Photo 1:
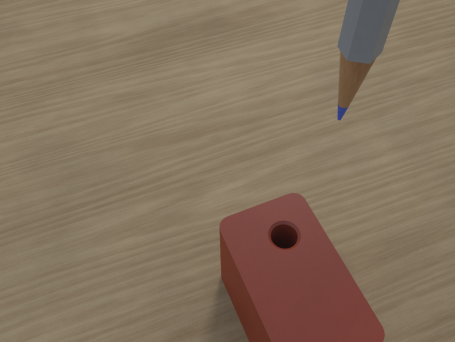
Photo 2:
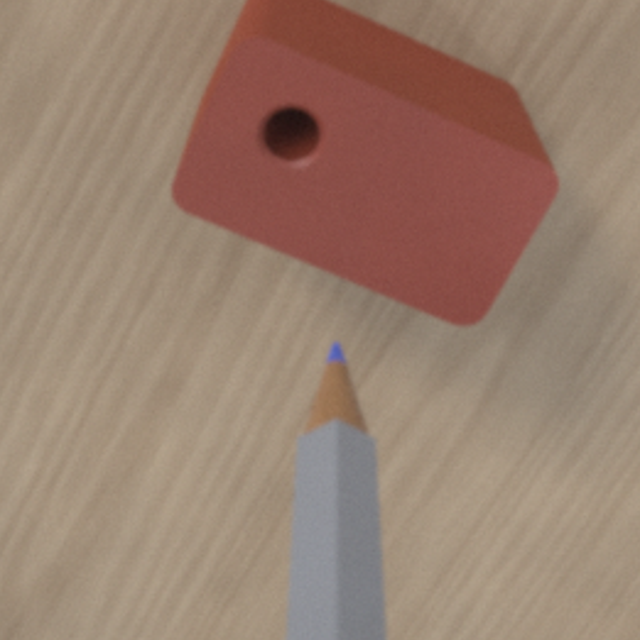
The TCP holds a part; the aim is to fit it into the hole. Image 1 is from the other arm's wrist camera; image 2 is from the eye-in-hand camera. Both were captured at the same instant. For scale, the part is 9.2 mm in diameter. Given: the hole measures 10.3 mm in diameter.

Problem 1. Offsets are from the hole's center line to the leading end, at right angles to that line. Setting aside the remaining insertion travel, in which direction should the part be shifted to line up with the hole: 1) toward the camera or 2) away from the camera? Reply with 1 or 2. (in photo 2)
2
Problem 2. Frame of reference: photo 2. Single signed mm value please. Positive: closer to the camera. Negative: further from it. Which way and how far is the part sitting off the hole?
0.8
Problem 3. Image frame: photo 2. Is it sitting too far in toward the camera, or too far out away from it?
Too far in toward the camera
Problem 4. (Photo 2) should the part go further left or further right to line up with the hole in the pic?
further left
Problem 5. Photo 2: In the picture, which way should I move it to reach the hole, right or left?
left
